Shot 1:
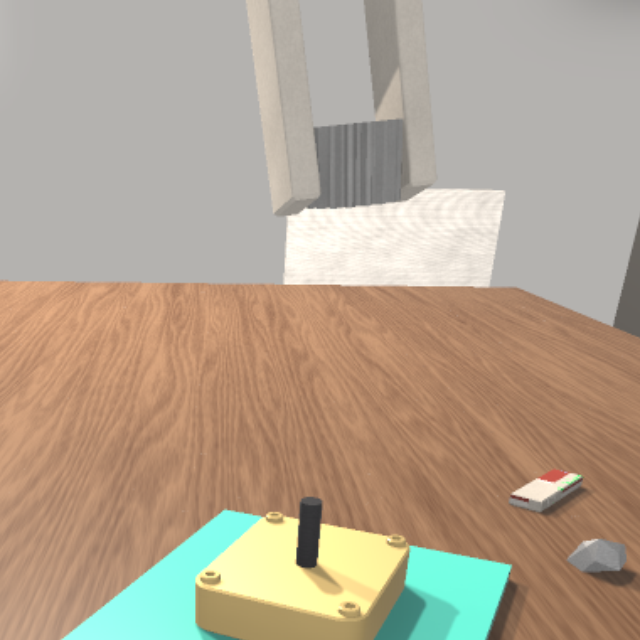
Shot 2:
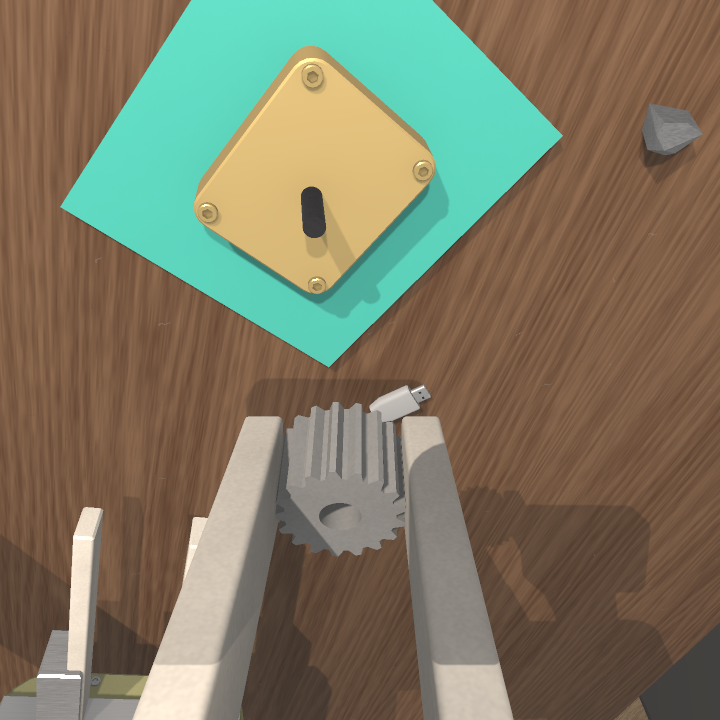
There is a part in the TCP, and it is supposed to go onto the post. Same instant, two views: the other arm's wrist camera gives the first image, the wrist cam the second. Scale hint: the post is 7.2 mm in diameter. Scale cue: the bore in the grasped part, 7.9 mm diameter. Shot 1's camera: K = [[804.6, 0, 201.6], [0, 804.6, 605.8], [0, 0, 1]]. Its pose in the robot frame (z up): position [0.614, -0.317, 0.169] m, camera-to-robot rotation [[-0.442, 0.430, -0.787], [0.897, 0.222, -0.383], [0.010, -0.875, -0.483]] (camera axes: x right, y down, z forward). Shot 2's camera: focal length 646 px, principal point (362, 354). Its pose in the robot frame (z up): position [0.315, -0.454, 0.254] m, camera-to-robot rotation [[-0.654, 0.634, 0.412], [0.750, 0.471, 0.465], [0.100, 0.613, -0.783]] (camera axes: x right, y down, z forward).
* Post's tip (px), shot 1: (311, 501)
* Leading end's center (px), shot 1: (352, 203)
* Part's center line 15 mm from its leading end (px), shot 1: (352, 137)
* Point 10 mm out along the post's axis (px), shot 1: (314, 471)
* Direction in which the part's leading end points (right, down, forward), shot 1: [0.09, 0.86, 0.50]
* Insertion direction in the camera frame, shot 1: [-0.01, 0.88, 0.48]
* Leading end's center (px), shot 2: (342, 445)
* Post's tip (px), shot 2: (314, 227)
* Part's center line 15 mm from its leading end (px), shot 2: (340, 503)
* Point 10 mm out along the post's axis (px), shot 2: (315, 243)
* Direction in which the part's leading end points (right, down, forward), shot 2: [0.00, -0.61, 0.79]
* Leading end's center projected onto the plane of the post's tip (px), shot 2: (321, 246)
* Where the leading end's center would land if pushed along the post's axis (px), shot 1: (324, 507)

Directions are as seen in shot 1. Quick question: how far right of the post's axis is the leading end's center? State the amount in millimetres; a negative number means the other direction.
4.4

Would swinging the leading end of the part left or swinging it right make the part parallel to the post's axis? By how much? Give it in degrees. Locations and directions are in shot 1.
Left, 5°

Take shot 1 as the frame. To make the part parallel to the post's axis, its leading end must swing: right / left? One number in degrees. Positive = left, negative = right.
5

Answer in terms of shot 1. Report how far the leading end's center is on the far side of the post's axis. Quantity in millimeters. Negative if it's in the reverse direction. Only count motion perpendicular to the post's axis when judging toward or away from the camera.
-5.2

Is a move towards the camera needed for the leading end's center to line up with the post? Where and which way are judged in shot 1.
No
